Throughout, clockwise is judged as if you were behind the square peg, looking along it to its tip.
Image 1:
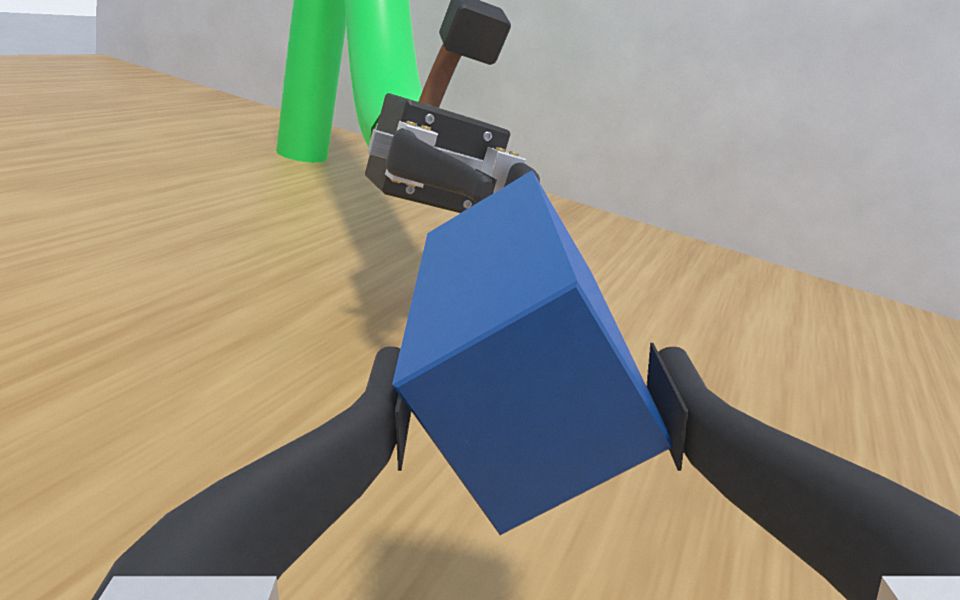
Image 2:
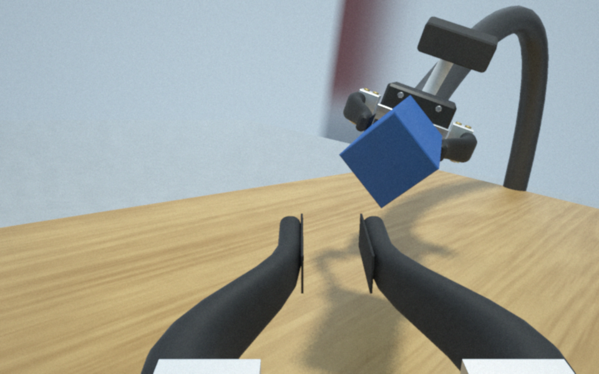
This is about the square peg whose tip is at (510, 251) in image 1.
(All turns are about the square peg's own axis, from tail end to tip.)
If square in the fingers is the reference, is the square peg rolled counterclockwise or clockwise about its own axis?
Counterclockwise
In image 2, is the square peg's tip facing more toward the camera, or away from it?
Toward
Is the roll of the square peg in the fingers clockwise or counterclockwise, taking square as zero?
Counterclockwise
